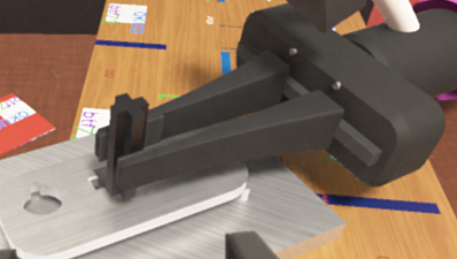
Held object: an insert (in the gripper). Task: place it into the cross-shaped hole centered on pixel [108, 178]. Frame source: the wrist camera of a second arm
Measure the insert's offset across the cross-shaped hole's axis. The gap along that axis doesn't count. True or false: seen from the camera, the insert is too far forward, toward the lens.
True

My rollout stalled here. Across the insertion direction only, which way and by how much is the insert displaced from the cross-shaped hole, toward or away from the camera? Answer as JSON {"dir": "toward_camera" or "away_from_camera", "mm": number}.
{"dir": "toward_camera", "mm": 15}

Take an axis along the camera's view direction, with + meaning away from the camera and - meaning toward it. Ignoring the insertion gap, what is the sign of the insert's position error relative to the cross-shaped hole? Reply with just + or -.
-

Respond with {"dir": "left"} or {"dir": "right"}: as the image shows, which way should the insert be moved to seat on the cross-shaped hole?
{"dir": "left"}

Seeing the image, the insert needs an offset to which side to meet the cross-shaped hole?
The left

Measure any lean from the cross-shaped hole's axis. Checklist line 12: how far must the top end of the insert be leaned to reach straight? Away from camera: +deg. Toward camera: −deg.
3°

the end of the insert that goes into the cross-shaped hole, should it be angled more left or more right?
right

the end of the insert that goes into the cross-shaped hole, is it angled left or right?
left

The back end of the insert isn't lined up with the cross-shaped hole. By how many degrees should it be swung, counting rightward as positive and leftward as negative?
-2°
